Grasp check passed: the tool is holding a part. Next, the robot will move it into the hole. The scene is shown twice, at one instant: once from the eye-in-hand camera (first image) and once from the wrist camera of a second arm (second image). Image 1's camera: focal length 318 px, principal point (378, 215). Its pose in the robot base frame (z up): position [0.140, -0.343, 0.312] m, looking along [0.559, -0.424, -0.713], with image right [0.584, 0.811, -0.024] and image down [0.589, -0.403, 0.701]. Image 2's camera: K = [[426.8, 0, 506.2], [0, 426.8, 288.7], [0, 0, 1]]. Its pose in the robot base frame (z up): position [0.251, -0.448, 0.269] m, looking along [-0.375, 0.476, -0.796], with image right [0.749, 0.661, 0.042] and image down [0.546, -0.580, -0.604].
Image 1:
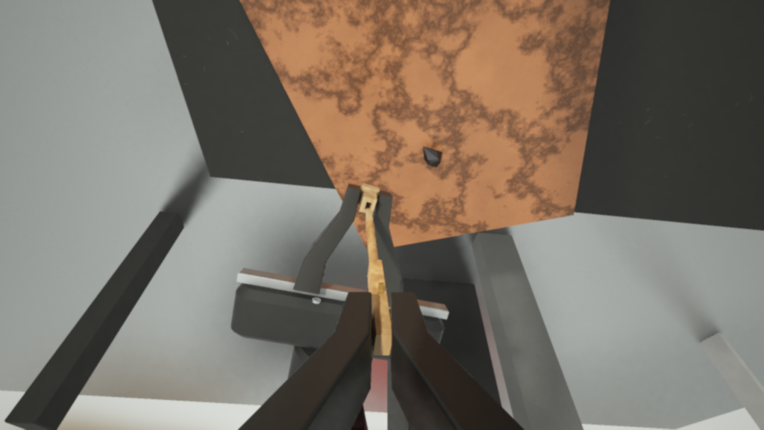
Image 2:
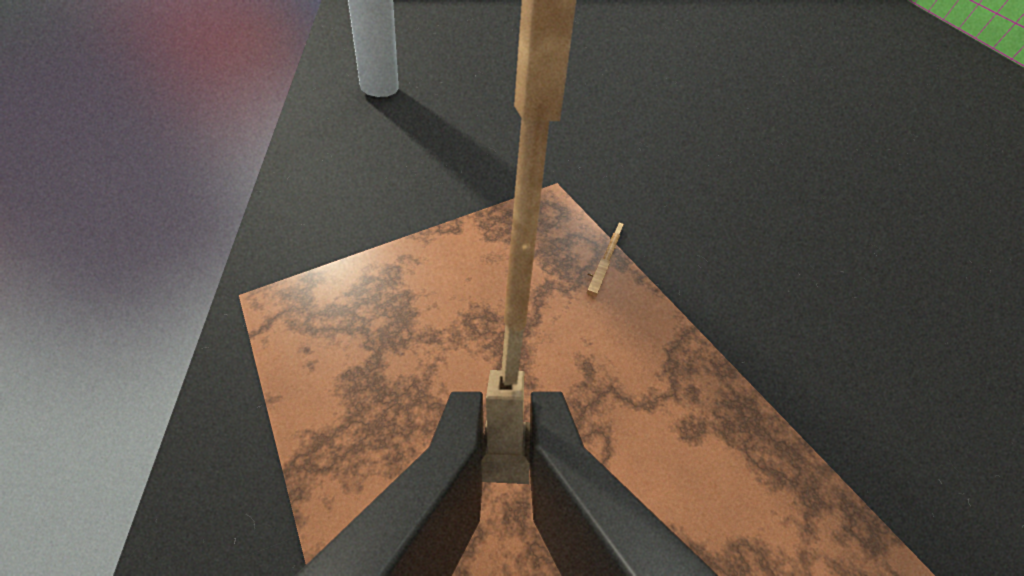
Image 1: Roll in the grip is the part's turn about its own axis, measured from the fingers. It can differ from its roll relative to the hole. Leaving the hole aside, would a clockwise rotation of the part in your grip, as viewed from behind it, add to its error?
Yes
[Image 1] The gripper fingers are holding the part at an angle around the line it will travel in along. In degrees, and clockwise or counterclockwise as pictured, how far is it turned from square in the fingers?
6.7 degrees, clockwise
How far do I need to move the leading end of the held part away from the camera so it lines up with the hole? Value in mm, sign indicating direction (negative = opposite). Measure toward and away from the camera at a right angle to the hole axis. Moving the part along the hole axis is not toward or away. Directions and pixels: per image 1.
-2.2
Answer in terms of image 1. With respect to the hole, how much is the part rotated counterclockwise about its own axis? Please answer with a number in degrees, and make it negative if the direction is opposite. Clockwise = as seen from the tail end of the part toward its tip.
10.7
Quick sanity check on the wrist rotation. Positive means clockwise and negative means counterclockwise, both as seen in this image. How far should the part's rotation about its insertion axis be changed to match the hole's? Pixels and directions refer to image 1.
10.7°
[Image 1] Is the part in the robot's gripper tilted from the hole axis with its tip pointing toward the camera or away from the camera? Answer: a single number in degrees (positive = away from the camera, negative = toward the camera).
-7.6
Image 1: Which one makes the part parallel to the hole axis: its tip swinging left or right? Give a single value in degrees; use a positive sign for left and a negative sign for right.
-2.8
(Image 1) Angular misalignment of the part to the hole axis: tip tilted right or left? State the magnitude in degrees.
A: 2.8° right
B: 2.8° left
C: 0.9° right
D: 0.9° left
B
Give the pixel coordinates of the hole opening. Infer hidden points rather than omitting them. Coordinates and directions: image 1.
(368, 206)
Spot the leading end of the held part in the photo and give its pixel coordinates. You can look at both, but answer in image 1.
(368, 212)
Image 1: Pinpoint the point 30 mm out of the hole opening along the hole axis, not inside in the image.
(367, 226)
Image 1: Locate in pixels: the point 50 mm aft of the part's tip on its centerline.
(374, 269)
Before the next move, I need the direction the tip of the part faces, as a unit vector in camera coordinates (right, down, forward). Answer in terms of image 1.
[-0.07, -0.45, 0.89]
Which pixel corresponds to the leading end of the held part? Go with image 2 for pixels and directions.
(509, 377)
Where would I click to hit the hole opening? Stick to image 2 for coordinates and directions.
(505, 382)
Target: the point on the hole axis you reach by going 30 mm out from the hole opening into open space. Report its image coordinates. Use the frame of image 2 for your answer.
(504, 246)
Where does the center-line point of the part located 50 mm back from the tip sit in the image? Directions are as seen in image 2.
(536, 108)
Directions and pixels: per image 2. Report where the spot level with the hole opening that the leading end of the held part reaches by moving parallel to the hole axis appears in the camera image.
(509, 389)
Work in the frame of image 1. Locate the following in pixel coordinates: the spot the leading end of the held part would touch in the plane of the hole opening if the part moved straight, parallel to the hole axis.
(368, 210)
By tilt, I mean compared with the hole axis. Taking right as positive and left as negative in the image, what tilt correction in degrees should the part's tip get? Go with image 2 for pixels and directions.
4.3°
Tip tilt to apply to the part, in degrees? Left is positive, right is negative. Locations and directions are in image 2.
-4.3°
